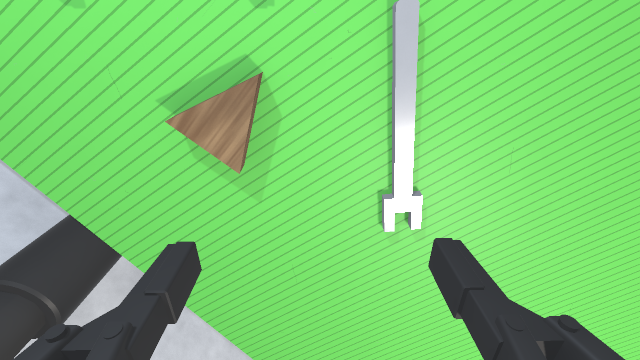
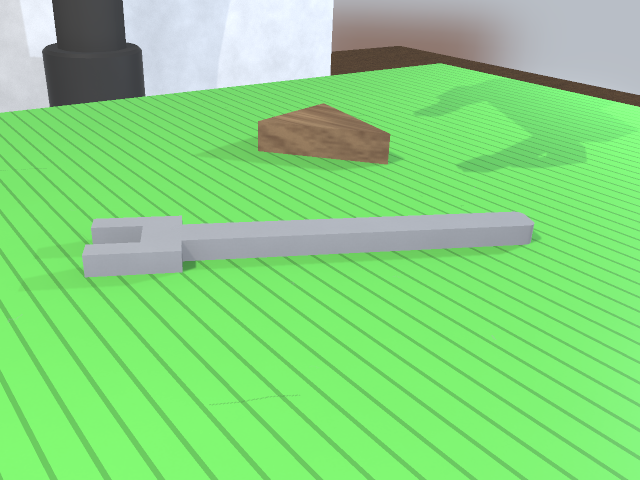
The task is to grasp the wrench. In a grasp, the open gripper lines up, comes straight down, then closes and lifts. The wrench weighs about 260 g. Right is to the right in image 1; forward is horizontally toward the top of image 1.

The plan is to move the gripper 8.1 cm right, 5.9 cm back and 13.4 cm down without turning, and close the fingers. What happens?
The fingers miss it, and close on air.

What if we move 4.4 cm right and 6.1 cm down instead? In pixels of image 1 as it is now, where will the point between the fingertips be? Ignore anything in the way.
(388, 184)
